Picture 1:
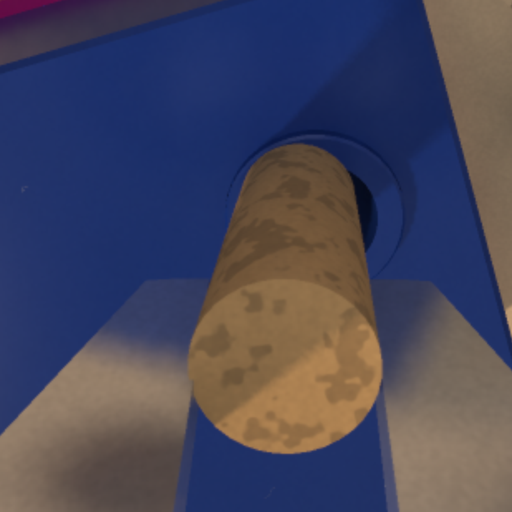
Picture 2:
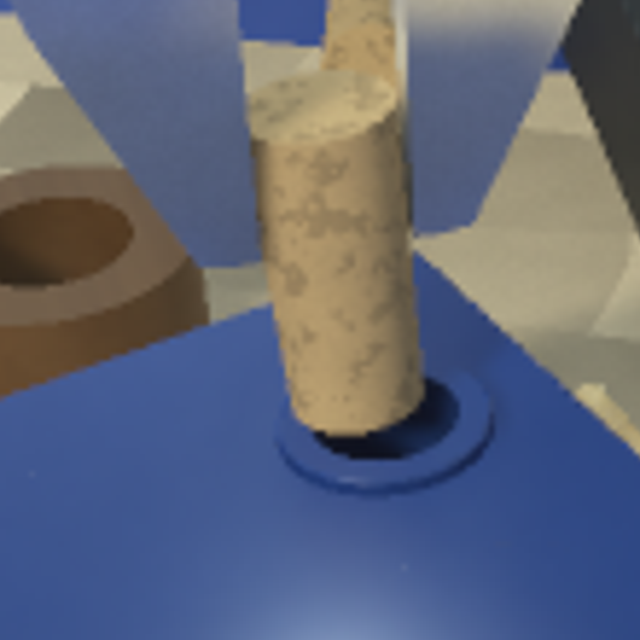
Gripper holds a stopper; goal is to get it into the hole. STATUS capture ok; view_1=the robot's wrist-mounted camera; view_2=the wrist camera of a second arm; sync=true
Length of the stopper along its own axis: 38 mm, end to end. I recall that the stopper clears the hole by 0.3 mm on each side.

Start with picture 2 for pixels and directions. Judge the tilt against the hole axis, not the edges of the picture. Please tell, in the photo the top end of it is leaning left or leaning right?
left
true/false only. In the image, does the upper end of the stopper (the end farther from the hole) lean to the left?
true
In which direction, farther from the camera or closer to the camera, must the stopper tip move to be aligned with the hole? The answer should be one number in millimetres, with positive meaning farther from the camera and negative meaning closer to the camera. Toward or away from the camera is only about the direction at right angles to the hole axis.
-3.3
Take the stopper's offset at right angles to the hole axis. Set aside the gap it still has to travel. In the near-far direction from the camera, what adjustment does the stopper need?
Move it nearer the camera.
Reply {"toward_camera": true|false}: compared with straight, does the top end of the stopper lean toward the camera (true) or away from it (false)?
{"toward_camera": false}
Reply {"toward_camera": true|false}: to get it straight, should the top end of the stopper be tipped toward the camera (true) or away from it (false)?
{"toward_camera": true}
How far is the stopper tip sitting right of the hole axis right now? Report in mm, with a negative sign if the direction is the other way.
-2.8
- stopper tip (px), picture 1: [298, 197]
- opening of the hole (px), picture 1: [315, 220]
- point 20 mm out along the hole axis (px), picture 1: [318, 305]
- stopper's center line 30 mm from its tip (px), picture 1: [288, 320]
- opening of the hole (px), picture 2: [384, 415]
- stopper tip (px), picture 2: [358, 396]
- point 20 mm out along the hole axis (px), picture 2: [371, 269]
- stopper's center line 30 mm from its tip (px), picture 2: [325, 168]
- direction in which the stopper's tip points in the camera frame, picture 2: [0.08, 0.89, 0.45]
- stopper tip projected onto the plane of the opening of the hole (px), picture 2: [358, 400]
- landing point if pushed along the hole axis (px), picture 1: [298, 195]
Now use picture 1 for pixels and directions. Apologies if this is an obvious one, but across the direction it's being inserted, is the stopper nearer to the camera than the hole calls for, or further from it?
nearer
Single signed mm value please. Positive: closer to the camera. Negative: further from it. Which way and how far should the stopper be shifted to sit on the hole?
-3.8
